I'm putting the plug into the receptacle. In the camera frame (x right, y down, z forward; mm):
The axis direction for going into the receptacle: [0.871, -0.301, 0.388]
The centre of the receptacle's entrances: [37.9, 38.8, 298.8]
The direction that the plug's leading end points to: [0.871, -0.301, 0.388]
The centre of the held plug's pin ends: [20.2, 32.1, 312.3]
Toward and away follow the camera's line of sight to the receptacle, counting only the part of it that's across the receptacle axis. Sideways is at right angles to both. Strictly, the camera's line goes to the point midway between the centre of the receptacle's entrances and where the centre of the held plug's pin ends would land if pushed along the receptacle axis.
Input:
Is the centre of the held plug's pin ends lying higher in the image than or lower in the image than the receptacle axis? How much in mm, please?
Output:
14.7 mm higher
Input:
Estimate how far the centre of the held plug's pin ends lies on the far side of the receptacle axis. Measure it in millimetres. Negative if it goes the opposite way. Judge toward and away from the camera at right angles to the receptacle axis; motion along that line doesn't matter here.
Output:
16.0
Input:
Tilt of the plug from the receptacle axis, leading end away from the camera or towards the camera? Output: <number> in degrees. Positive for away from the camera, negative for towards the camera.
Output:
0
